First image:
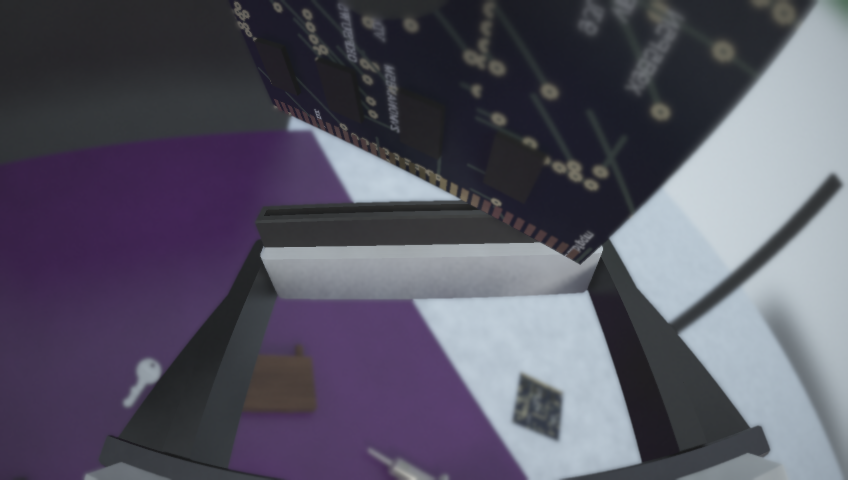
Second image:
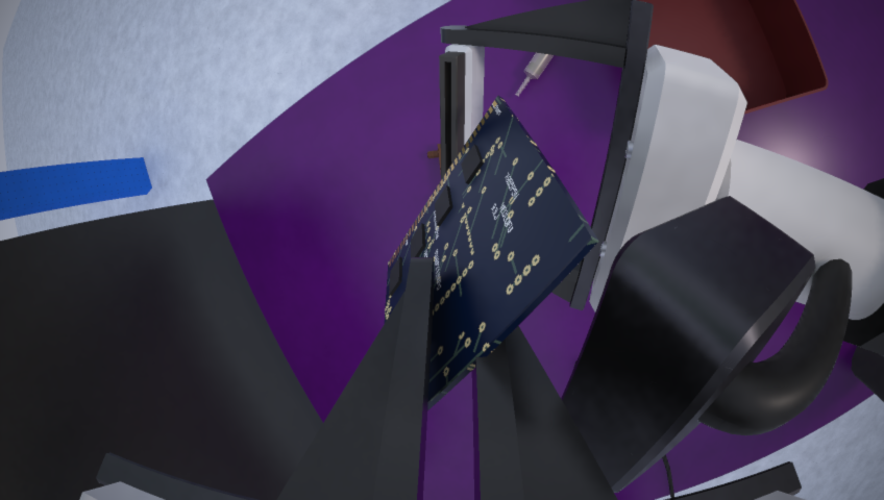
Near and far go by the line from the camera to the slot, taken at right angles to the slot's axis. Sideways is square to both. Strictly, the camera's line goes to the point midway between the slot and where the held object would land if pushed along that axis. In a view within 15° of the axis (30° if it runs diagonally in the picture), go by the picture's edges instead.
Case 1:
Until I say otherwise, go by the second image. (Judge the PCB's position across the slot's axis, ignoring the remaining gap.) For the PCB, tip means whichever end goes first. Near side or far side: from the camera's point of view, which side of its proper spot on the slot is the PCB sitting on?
Far side
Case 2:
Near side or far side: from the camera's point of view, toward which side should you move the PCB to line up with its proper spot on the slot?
Near side
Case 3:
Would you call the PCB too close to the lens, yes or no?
No
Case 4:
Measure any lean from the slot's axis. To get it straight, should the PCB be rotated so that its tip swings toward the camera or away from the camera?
Toward the camera
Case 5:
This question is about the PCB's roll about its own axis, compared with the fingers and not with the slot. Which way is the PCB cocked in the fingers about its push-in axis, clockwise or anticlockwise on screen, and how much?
clockwise, 31°
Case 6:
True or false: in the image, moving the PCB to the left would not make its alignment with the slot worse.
True
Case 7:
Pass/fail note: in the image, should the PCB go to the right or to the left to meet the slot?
To the left
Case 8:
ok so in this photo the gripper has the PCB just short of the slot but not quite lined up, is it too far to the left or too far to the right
too far to the right
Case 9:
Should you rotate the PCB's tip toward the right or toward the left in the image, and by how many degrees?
Toward the right, 20°
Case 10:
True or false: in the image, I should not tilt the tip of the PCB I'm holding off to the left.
True
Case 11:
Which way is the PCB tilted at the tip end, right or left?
Left
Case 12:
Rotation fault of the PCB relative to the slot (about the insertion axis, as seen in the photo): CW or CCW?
CW
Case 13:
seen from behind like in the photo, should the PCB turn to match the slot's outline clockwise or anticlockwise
anticlockwise
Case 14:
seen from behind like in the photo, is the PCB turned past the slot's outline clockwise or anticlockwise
clockwise
